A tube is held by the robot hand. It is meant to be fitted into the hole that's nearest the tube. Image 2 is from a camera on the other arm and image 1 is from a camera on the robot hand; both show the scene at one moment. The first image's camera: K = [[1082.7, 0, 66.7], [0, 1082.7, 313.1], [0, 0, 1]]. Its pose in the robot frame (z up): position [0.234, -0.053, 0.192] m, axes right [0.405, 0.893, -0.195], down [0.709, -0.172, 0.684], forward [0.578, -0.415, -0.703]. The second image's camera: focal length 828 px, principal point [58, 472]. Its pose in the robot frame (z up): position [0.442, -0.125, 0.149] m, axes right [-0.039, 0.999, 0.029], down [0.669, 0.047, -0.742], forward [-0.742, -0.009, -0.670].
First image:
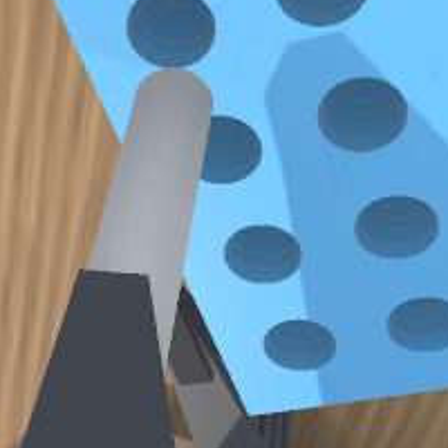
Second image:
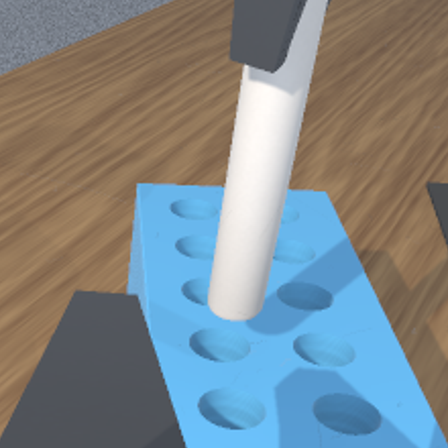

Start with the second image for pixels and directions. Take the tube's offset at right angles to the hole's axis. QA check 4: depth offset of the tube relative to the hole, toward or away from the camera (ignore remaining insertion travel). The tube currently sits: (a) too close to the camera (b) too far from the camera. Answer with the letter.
a
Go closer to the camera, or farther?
Farther.
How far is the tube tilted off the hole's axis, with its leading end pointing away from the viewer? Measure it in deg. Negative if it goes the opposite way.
2
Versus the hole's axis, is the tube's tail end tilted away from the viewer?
no
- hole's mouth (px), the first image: [170, 29]
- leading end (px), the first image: [174, 97]
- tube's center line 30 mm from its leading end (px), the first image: [140, 248]
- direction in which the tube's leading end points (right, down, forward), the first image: [0.20, -0.71, 0.68]
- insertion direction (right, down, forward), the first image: [0.19, -0.68, 0.70]
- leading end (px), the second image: [234, 307]
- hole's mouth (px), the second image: [219, 344]
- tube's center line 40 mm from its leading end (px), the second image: [274, 87]
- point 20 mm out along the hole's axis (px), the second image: [236, 254]
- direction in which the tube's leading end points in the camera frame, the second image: [-0.01, 0.72, 0.69]
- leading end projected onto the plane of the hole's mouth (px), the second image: [224, 356]
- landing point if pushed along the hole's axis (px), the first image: [184, 54]
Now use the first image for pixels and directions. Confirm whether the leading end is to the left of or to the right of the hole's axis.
right
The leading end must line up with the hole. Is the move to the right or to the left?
left
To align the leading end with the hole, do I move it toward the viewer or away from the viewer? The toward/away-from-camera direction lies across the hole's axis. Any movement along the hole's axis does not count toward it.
toward
